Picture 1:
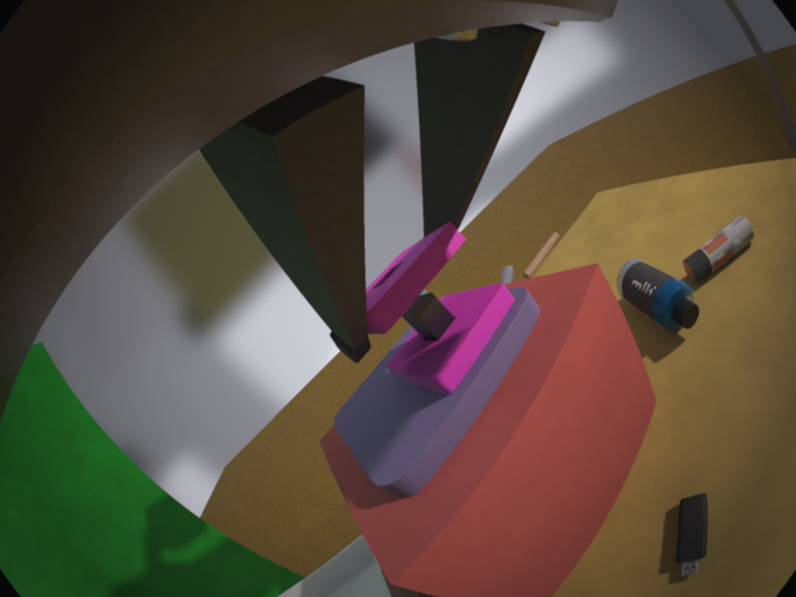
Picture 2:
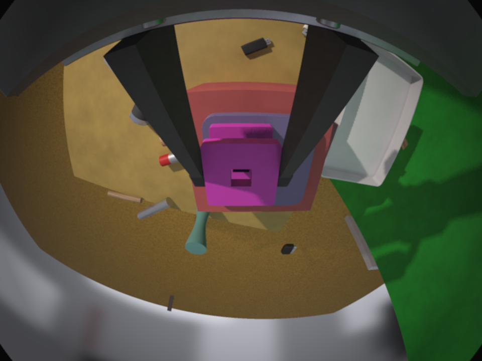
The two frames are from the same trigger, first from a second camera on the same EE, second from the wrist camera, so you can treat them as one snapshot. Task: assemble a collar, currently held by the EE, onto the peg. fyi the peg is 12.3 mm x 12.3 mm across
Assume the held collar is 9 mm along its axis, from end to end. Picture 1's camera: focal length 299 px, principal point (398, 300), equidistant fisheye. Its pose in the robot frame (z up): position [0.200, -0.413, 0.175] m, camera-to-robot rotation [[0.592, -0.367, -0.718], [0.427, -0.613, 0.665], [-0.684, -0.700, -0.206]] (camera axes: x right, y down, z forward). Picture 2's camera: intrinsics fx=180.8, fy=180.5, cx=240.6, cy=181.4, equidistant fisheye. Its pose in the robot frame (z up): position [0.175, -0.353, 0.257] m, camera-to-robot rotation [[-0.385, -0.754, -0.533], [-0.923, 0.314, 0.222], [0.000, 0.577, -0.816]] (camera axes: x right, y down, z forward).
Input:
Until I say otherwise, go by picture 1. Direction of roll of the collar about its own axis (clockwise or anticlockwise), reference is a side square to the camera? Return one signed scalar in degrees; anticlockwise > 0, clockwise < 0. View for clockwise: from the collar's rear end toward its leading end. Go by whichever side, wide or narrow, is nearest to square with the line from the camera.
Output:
+22
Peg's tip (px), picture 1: (415, 304)
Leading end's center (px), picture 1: (402, 291)
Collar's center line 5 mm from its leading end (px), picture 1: (394, 282)
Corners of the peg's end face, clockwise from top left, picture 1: (418, 295), (431, 292), (413, 314), (400, 315)
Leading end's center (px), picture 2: (241, 170)
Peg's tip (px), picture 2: (241, 165)
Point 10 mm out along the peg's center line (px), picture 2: (241, 172)
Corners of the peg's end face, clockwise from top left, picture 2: (232, 157), (249, 157), (249, 172), (232, 172)
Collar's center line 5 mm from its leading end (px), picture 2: (241, 174)
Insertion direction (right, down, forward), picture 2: [0.00, -0.58, 0.82]
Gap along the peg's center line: 7.9 mm
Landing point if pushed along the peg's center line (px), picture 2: (241, 165)
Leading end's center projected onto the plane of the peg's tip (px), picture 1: (415, 304)
